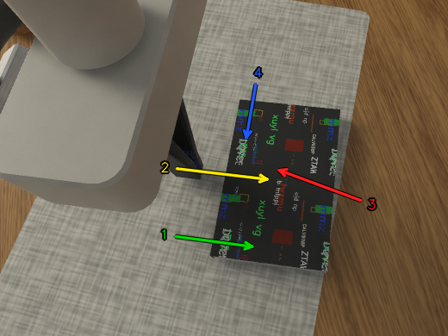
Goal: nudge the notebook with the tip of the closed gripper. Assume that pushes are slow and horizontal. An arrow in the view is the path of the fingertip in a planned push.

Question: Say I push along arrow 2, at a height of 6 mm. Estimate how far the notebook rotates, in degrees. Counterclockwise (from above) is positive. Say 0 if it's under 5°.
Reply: 0

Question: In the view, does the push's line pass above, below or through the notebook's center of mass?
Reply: Through it

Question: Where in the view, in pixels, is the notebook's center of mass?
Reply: (279, 180)

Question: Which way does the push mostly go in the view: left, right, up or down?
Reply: right
